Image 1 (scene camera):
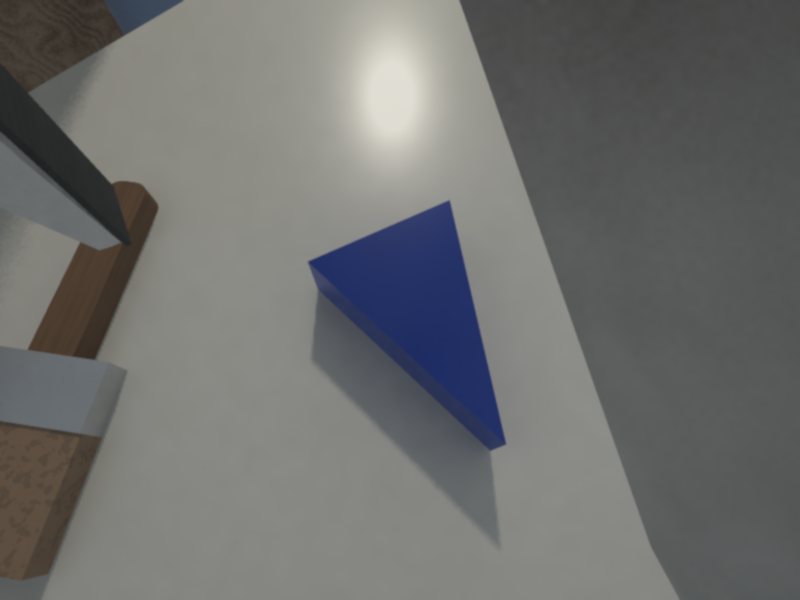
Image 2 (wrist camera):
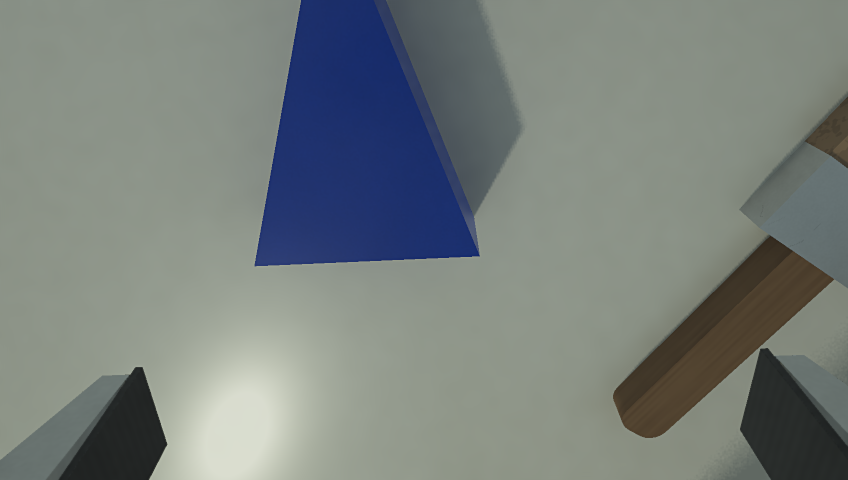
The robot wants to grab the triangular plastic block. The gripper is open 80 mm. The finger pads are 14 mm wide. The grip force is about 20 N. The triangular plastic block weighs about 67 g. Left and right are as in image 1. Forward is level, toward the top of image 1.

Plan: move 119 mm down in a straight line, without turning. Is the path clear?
No
